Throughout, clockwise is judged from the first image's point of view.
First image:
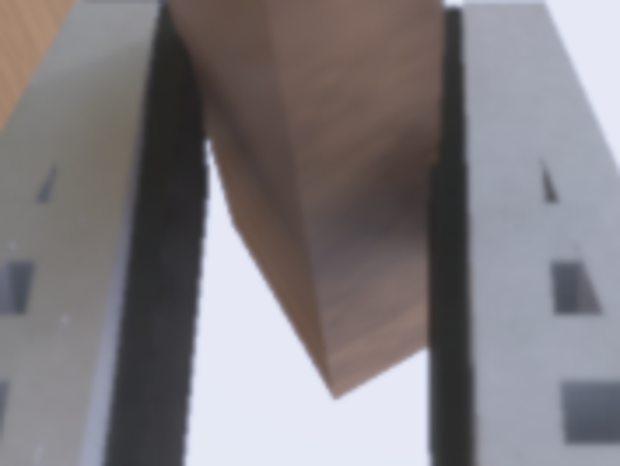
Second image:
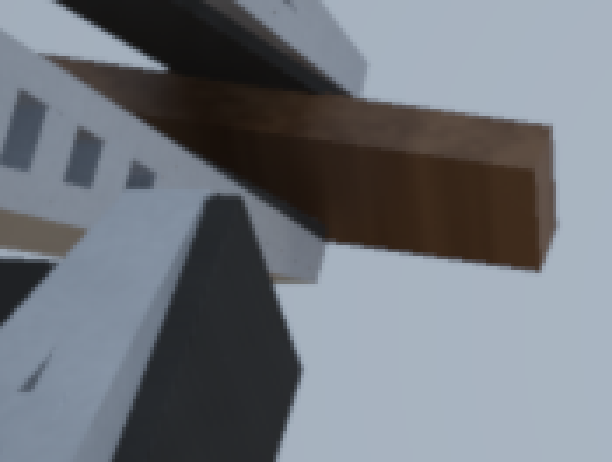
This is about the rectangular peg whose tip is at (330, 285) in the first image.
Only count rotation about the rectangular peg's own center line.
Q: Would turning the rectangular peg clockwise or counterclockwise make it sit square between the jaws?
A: Clockwise
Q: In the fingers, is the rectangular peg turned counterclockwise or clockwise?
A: Counterclockwise
